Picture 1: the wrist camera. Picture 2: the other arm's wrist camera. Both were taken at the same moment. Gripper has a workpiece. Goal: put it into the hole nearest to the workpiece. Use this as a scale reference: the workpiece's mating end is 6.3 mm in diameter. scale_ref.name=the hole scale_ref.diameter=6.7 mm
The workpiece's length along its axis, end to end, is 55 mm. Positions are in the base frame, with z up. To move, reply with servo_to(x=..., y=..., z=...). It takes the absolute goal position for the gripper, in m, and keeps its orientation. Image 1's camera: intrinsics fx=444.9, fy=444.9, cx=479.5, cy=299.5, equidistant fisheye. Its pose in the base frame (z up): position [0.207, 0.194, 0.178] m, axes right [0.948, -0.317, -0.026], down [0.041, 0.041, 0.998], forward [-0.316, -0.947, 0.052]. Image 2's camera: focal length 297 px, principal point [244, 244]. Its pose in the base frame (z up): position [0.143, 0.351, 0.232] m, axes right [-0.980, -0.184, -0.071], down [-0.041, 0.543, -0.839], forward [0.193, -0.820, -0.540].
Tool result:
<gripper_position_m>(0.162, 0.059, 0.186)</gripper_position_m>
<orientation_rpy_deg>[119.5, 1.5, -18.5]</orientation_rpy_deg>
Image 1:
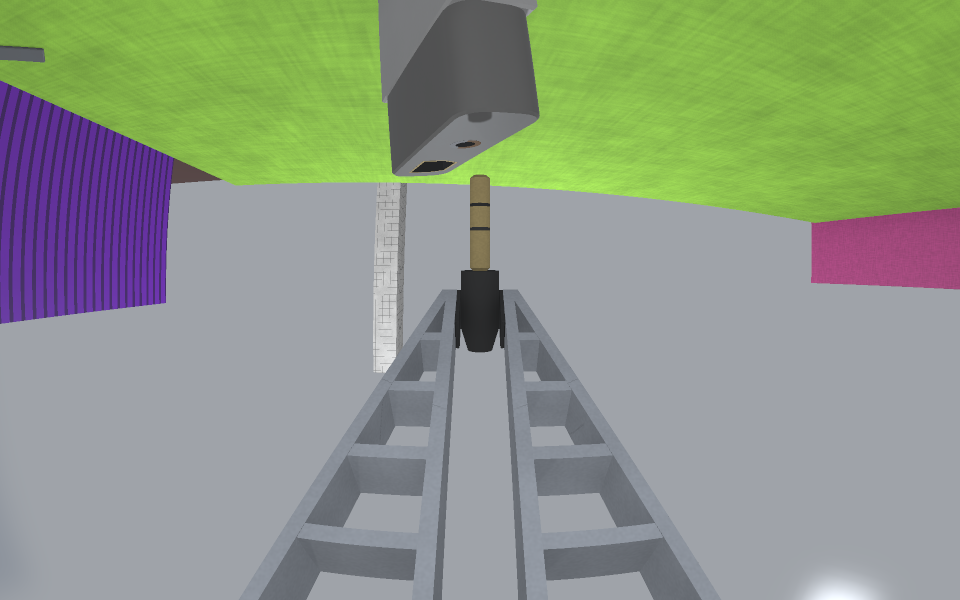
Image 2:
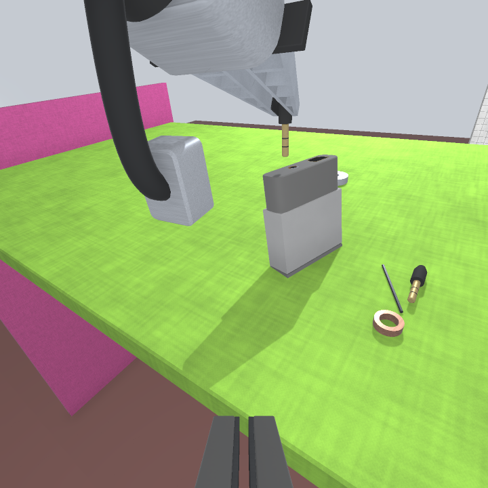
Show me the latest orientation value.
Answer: [119.5, 1.5, -18.5]
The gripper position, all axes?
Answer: (0.162, 0.059, 0.186)
